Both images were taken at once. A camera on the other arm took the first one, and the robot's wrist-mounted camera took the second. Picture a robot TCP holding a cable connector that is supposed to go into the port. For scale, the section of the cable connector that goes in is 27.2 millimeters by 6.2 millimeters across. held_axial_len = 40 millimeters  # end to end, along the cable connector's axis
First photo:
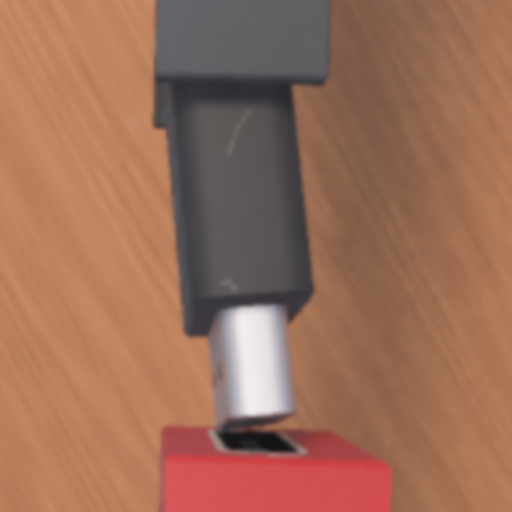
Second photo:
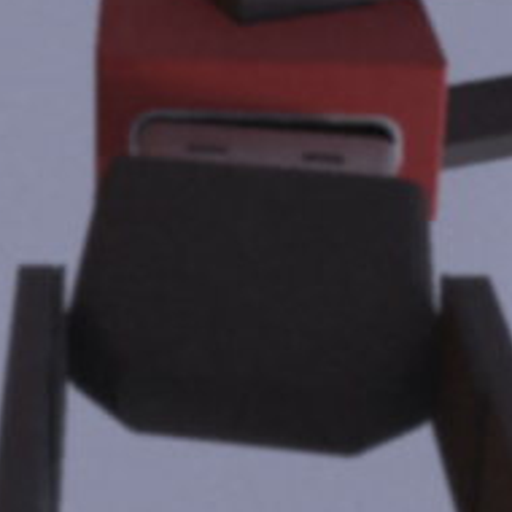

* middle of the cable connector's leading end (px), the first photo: (253, 422)
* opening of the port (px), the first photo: (253, 440)
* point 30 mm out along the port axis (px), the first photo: (258, 131)
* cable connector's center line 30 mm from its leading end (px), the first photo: (224, 121)
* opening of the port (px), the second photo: (265, 146)
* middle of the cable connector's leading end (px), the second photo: (266, 154)
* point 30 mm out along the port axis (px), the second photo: (284, 299)
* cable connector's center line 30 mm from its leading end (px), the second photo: (249, 337)
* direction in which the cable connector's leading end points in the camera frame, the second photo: [0.19, -0.41, 0.89]
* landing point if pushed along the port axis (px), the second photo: (265, 146)
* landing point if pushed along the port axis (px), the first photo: (253, 440)

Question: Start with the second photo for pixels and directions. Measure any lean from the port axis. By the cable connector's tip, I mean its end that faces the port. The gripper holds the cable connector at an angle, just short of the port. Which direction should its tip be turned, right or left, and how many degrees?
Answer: Left, 6.9 degrees

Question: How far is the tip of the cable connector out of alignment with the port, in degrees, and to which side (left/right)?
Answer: 6.9 degrees, right

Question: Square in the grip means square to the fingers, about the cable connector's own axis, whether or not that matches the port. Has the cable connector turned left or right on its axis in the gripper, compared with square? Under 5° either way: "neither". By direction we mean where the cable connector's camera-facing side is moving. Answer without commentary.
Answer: neither

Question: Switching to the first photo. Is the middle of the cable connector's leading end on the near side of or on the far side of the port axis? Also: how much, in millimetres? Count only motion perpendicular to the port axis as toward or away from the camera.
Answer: 0.0 mm

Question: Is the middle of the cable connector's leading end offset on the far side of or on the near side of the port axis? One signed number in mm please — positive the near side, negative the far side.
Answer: 0.0
